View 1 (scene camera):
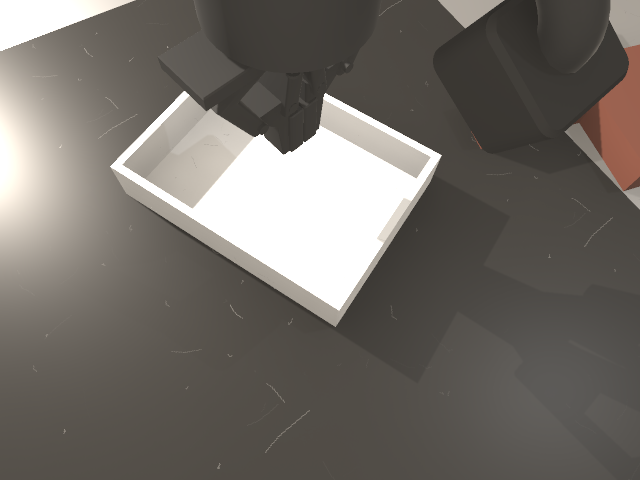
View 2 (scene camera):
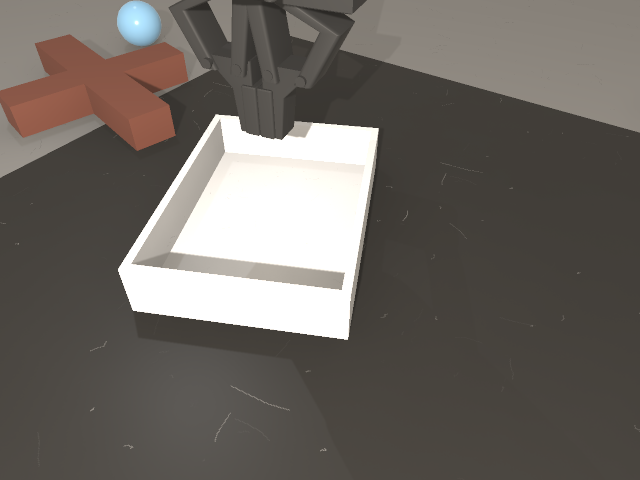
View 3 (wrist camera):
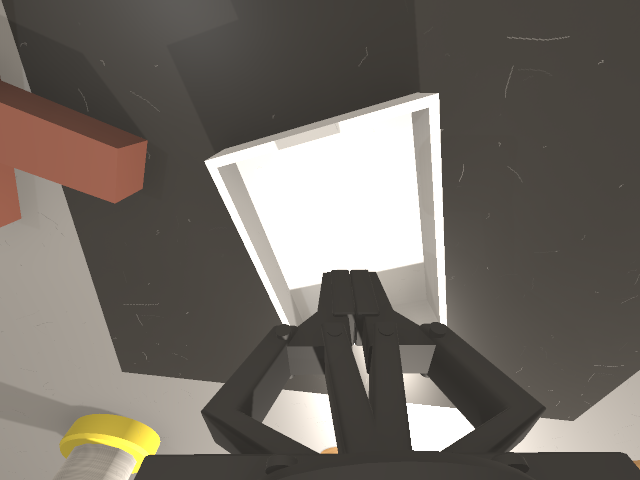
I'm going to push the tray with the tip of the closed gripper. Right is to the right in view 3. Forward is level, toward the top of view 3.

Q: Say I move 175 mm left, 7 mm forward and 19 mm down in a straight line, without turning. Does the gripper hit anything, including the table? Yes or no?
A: No
